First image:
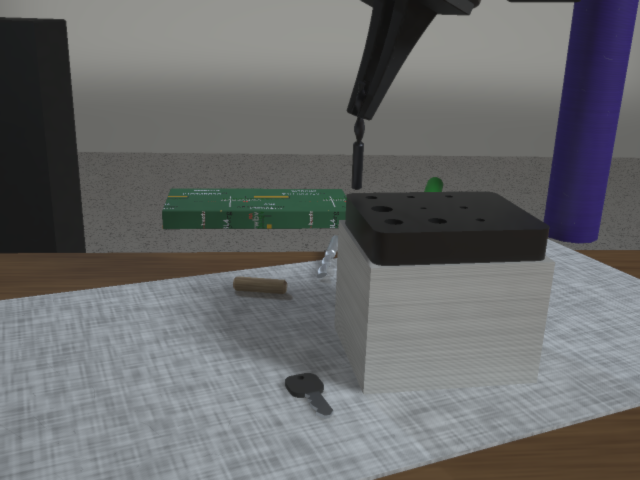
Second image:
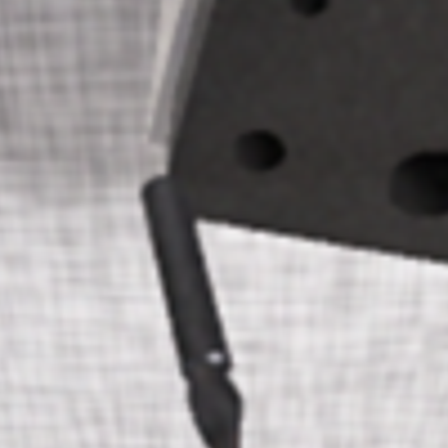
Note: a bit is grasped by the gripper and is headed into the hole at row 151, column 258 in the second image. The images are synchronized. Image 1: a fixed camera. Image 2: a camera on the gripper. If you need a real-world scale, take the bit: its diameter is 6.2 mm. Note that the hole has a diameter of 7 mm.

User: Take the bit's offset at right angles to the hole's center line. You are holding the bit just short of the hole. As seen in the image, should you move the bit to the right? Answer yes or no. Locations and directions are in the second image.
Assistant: Yes

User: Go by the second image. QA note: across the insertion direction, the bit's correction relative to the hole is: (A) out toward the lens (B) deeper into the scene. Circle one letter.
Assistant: A

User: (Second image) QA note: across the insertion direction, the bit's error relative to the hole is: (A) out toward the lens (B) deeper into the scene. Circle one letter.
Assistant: B

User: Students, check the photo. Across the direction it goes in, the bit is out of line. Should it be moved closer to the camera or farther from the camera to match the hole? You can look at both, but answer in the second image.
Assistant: Closer

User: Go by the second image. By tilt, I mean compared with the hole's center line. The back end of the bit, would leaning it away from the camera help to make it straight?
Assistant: No

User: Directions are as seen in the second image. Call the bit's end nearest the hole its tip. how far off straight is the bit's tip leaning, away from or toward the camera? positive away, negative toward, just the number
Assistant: -6.5°

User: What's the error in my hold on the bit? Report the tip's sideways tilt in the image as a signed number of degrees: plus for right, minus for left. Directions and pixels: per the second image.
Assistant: -13.2°

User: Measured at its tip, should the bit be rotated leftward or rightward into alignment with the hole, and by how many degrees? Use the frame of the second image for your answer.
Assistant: Rightward, 13.2°

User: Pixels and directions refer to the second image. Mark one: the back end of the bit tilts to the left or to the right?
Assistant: right
